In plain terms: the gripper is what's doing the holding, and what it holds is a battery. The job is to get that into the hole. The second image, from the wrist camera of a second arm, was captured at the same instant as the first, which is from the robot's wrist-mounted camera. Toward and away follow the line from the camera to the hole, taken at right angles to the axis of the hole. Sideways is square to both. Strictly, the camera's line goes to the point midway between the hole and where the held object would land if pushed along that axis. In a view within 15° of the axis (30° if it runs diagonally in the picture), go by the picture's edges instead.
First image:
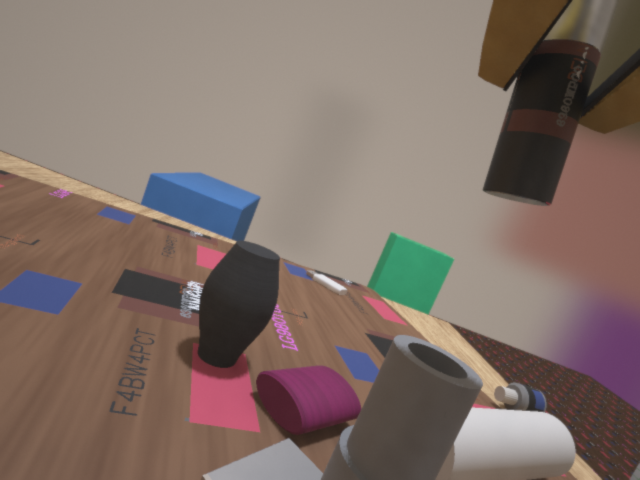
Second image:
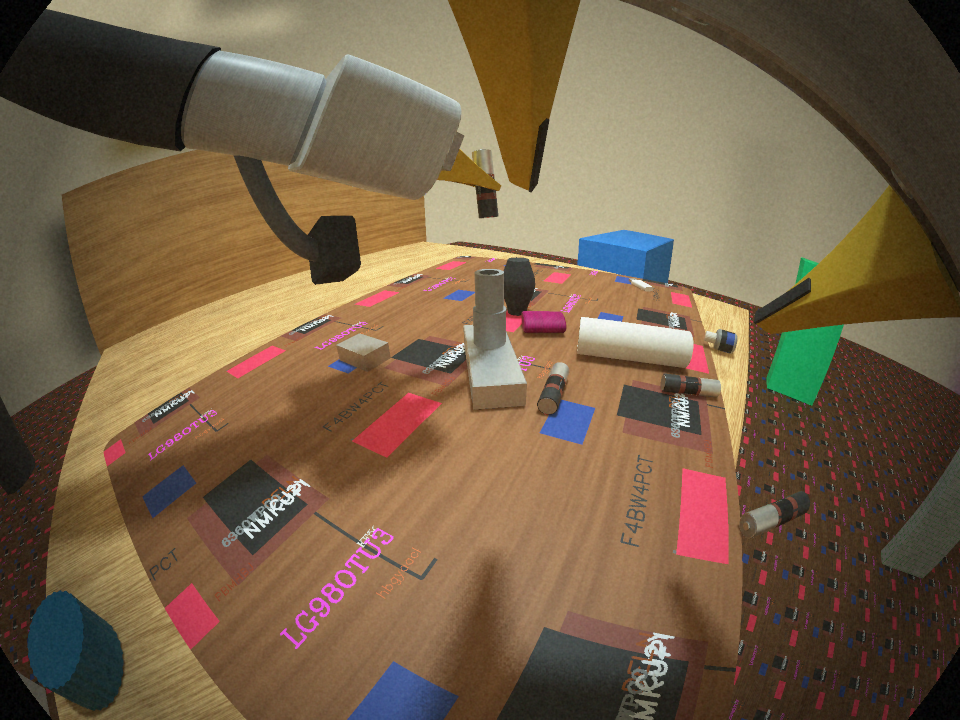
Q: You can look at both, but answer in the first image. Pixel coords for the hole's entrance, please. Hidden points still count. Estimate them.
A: (437,359)
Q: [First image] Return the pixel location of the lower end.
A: (515,198)
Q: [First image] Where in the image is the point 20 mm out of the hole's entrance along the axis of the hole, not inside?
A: (473,284)
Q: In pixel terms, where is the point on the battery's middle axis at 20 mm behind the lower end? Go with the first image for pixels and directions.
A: (543,109)
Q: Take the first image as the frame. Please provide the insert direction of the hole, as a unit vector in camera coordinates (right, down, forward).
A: [-0.38, 0.92, 0.14]
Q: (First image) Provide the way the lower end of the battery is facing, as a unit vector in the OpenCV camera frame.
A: [-0.25, 0.96, 0.13]
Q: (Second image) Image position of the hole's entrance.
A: (489,272)
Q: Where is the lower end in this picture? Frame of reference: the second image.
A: (488,217)
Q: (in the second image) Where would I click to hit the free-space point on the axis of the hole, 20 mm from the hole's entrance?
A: (488,246)
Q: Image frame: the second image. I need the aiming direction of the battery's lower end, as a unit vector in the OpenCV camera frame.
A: [0.10, 0.92, 0.38]
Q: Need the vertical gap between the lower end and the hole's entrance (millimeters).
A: 41.4
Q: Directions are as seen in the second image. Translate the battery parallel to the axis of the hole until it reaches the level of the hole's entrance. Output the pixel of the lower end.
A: (489,272)
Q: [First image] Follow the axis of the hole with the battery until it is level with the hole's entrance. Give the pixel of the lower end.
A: (437,359)
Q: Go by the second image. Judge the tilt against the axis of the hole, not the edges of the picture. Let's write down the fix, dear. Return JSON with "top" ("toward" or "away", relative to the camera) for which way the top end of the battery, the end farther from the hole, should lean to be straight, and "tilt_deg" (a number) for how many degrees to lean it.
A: {"top": "toward", "tilt_deg": 6}
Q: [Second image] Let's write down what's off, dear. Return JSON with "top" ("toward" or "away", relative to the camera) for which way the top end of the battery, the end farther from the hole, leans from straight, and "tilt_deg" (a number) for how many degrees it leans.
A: {"top": "away", "tilt_deg": 6}
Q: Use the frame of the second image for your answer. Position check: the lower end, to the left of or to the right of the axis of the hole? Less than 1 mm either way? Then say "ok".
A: ok
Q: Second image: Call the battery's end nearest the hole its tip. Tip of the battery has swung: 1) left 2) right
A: 2
